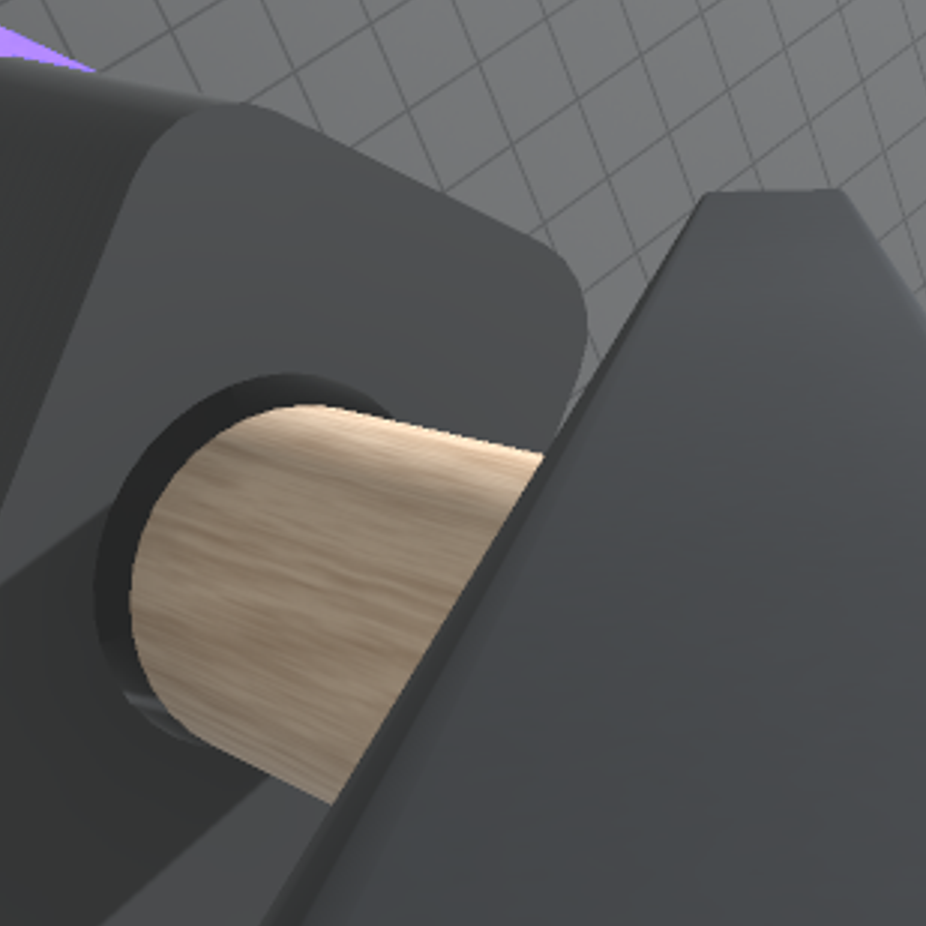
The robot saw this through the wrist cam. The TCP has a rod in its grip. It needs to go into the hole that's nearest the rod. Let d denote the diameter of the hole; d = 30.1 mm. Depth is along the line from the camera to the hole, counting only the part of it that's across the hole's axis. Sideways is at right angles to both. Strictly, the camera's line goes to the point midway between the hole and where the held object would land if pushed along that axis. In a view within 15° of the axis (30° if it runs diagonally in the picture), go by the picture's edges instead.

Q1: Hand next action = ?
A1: Tilt the rod's tail end 3° toward the bottom of the picture and 6° away from the viewer, pivoting on its leading end. Shift the rod 0.09 cm toward the viewer. Then guide it straight in.

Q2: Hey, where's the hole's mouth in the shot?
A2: (273, 563)

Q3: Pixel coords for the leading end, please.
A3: (289, 579)

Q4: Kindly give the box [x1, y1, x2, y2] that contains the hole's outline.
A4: [93, 373, 432, 749]

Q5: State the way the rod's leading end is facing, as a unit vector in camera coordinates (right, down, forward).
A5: [-0.64, -0.12, 0.76]

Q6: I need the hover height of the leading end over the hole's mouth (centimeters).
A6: 0.15 cm

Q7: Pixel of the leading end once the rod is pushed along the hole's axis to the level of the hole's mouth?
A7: (278, 574)

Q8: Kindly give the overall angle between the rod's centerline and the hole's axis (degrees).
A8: 7°
